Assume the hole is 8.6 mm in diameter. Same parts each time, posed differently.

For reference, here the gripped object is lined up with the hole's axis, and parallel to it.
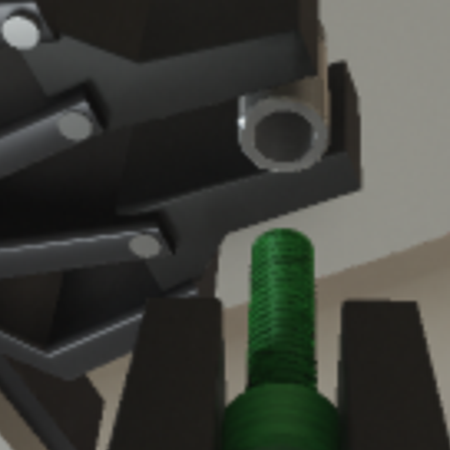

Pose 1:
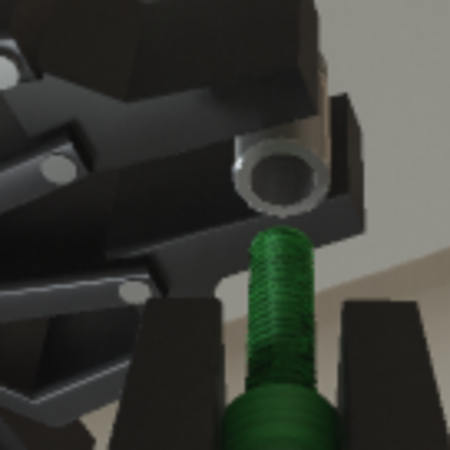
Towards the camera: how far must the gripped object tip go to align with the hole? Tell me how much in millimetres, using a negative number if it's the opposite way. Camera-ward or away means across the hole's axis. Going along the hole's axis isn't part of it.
1.7
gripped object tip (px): [281, 249]
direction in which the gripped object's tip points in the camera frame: [-0.01, -0.72, 0.70]

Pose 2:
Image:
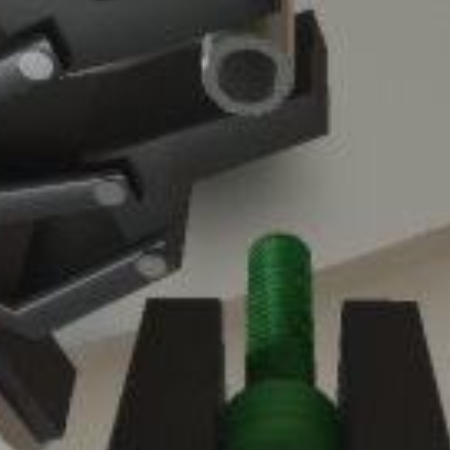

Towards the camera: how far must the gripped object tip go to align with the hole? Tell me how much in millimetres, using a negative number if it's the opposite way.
7.9
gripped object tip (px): [279, 255]
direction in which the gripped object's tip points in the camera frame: [-0.02, -0.68, 0.73]

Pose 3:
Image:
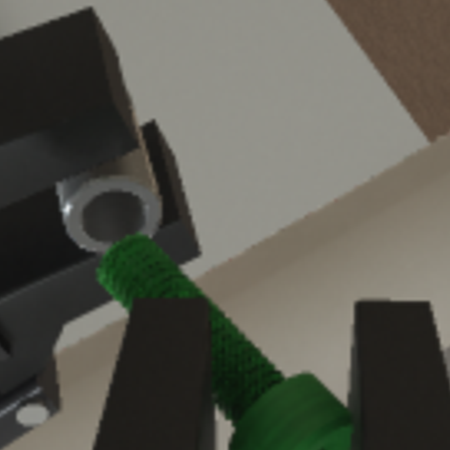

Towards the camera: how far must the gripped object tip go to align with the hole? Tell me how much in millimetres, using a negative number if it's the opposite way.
-4.6
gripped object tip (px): [123, 258]
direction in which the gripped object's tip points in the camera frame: [-0.65, -0.64, 0.40]

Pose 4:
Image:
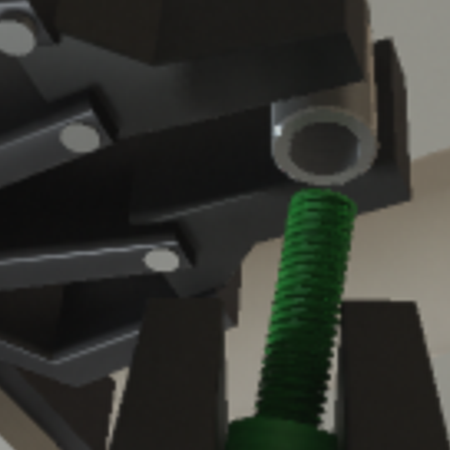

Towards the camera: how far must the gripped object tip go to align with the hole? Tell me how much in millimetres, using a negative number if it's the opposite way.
2.1
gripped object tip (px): [324, 202]
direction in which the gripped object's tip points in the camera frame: [0.15, -0.94, 0.30]

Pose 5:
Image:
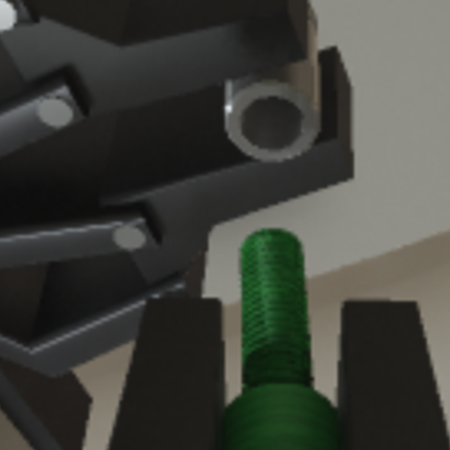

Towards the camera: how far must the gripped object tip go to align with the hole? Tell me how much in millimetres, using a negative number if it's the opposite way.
4.5
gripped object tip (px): [271, 250]
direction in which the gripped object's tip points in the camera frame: [-0.05, -0.71, 0.70]

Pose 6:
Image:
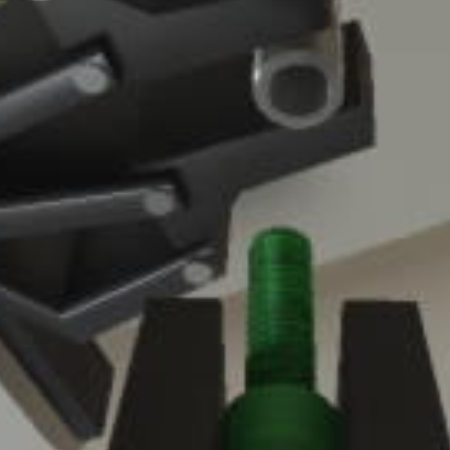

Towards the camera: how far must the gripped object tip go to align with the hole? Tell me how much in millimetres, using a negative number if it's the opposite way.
4.1
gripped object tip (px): [280, 249]
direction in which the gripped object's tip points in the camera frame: [-0.02, -0.72, 0.70]
